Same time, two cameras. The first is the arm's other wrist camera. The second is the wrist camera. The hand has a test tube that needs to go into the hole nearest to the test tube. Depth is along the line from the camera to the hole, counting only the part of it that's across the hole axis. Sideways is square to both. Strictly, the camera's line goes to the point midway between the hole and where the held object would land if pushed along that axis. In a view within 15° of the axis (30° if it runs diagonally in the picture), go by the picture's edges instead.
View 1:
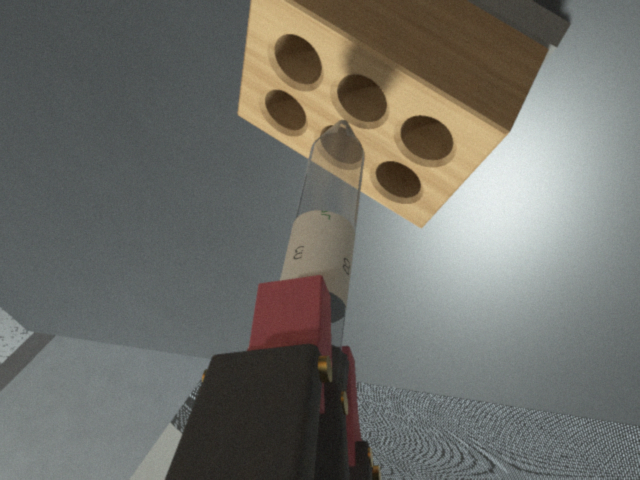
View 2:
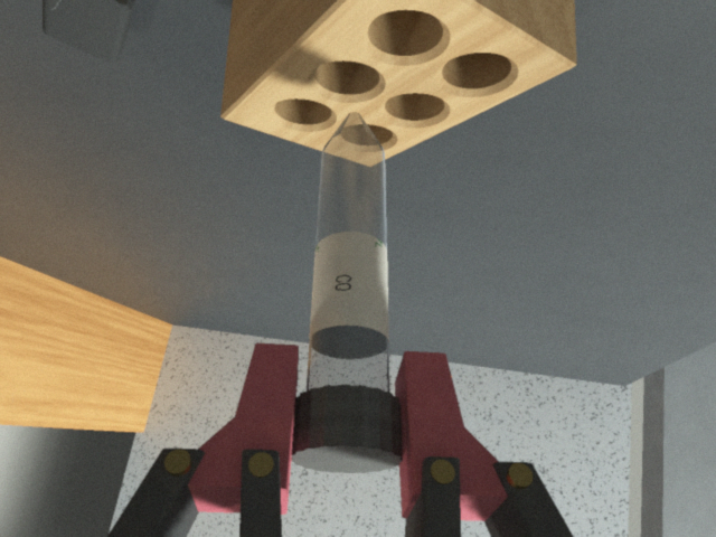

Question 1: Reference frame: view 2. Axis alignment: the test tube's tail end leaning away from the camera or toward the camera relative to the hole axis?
Toward
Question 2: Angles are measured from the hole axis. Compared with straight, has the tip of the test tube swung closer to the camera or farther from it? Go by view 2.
farther
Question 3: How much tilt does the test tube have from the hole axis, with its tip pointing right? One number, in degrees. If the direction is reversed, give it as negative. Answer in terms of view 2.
-1.0
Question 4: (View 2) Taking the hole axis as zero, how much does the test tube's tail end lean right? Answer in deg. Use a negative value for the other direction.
1.0
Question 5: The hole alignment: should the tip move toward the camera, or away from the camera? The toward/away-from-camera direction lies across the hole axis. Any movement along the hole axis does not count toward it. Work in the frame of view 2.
Toward
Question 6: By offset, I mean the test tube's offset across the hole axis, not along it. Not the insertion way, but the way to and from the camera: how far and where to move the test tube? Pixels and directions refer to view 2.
2.5 mm closer to the camera
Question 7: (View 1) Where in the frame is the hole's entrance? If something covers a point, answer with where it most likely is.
(359, 102)
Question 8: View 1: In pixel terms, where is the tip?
(342, 125)
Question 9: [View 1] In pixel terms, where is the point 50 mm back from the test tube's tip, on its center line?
(325, 223)
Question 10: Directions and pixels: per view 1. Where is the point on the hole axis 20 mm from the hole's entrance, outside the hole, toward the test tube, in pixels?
(334, 134)
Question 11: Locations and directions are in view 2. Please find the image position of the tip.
(354, 117)
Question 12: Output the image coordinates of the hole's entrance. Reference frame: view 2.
(346, 83)
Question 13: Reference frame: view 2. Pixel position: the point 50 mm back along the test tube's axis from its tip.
(351, 242)
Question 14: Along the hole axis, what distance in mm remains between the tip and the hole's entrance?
10.6 mm
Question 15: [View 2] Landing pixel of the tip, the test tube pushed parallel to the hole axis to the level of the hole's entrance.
(355, 88)
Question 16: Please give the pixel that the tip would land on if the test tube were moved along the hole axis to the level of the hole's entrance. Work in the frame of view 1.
(355, 108)
